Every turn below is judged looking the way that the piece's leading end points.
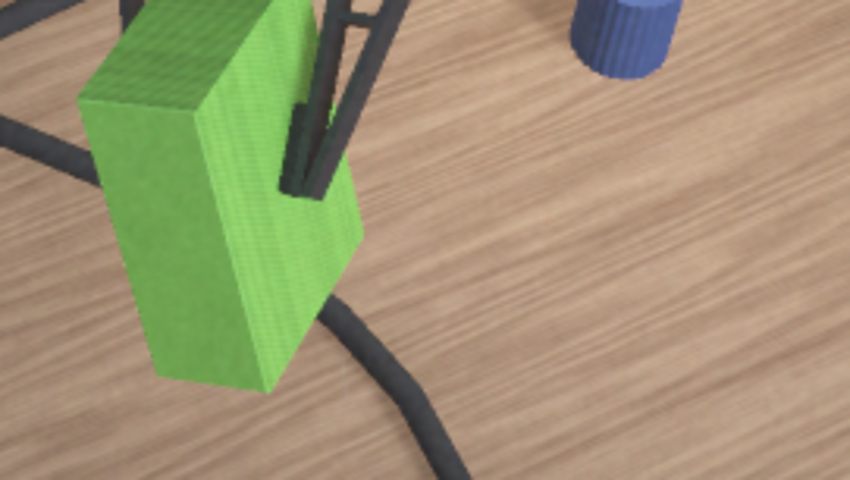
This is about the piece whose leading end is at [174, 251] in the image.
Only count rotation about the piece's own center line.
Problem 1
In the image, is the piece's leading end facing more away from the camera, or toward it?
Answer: Toward

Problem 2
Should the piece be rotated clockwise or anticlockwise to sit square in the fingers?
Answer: Anticlockwise
